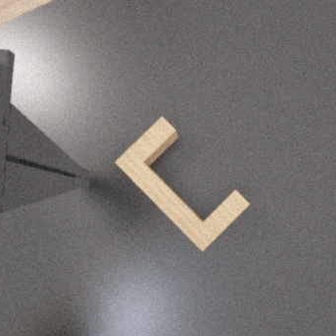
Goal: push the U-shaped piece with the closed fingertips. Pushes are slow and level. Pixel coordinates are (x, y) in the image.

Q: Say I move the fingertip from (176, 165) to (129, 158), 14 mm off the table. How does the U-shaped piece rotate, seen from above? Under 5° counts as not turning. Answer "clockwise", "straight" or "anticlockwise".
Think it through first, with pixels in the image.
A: In the image, it goes mostly left.
The center of mass is at (177, 190).
The push's line passes above the center of mass.
Pushing left, above the center of mass, turns it counterclockwise.
Answer: anticlockwise
